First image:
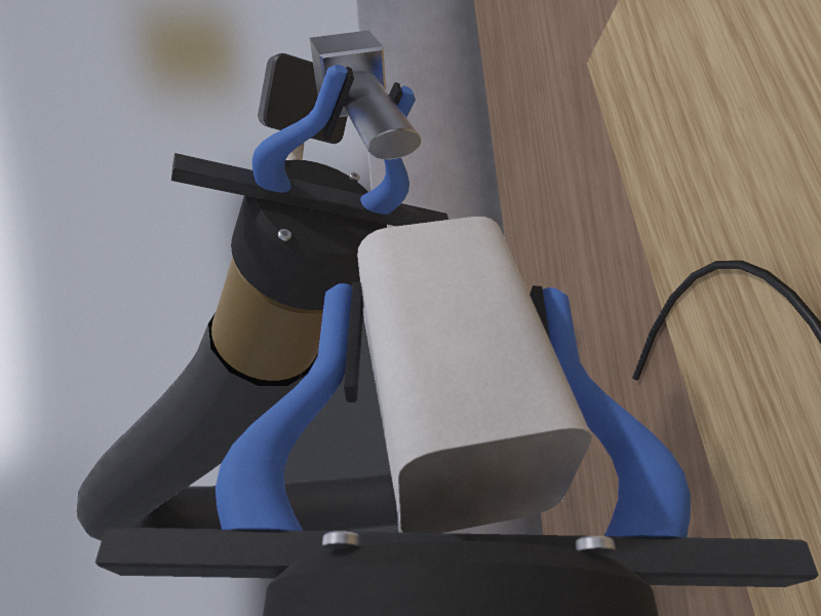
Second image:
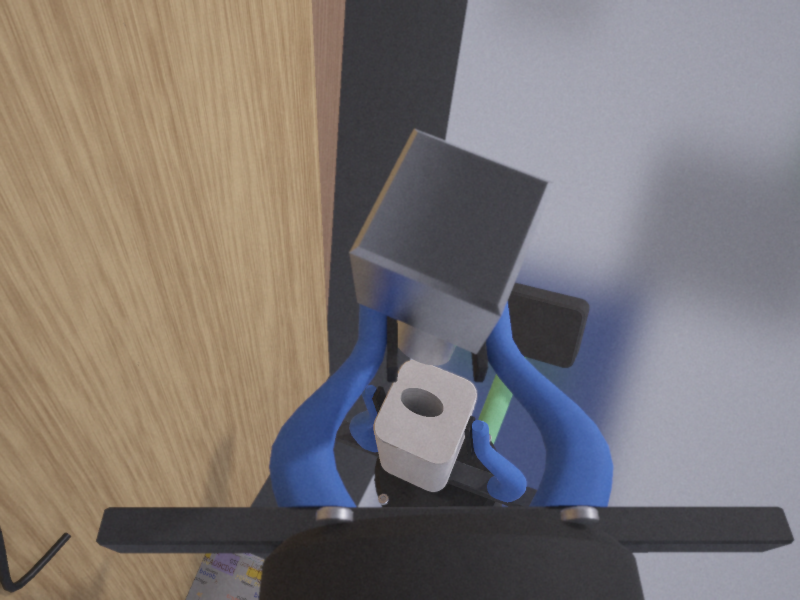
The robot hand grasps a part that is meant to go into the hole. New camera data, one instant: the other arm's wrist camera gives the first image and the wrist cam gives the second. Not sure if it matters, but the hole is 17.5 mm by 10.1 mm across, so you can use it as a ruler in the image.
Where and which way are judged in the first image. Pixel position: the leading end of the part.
[395, 144]
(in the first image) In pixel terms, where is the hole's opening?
[439, 271]
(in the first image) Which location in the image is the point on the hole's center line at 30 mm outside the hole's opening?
[415, 192]
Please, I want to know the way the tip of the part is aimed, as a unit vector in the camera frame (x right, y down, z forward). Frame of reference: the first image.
[0.28, 0.61, -0.74]
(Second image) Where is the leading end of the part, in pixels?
[422, 346]
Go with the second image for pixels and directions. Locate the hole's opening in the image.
[421, 402]
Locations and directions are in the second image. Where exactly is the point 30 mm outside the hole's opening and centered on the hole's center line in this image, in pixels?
[423, 372]
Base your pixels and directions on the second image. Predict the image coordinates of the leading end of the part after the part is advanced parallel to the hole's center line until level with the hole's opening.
[420, 410]
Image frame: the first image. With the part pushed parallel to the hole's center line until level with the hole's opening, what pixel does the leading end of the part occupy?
[436, 281]
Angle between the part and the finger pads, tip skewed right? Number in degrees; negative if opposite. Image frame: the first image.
+1
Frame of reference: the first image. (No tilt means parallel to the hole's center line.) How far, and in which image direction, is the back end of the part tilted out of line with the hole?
8° to the left
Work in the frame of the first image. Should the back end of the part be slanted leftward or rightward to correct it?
It should be slanted rightward.
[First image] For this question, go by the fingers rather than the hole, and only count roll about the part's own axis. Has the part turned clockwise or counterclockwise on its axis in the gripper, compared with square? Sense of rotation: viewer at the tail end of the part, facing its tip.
Clockwise
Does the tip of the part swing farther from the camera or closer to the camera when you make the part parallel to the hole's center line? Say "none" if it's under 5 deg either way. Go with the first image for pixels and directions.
Farther
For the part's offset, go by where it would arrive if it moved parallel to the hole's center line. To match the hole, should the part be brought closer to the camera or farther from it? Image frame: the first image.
Closer
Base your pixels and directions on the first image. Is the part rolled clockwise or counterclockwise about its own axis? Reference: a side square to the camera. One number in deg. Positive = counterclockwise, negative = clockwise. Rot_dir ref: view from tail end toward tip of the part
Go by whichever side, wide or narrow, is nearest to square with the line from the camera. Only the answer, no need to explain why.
+28
